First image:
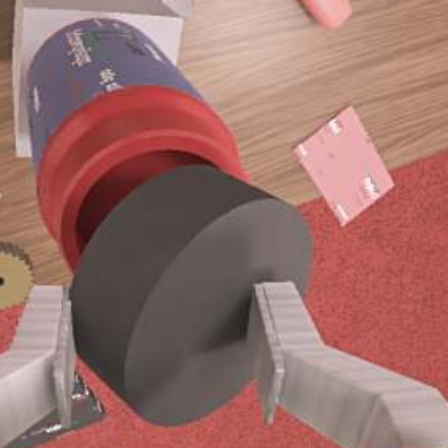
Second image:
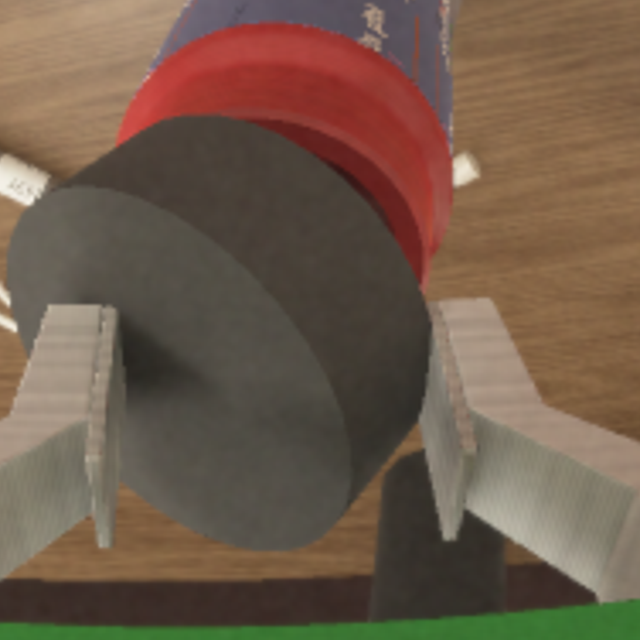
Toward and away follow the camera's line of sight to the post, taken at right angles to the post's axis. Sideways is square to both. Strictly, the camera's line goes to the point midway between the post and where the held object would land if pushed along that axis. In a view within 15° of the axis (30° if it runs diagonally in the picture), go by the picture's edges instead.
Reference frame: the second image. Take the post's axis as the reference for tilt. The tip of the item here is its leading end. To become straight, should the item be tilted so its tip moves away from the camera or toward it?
It should be tilted so its tip moves away from the camera.
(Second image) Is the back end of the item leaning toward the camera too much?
No
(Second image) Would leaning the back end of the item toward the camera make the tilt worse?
No
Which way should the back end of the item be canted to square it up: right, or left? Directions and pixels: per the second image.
It should be canted right.
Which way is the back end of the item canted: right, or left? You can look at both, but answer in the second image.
It's canted left.
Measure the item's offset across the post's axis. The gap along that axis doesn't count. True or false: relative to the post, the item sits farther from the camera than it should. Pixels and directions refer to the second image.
False
